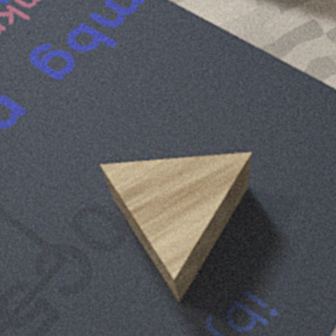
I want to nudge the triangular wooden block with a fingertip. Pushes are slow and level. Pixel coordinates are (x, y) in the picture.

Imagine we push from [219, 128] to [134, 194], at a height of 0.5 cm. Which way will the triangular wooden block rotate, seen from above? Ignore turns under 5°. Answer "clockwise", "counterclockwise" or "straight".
counterclockwise
